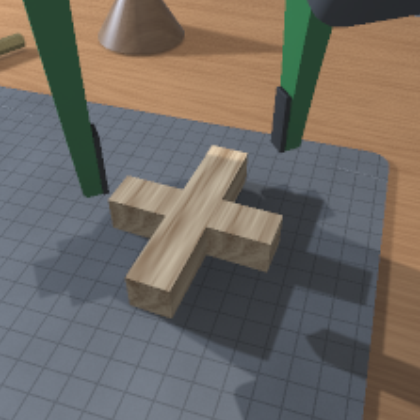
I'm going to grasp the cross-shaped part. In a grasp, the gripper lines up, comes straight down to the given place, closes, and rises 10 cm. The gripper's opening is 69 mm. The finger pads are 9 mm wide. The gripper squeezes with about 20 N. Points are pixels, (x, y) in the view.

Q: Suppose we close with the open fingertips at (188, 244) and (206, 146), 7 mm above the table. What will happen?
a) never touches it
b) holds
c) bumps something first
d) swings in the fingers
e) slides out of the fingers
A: c
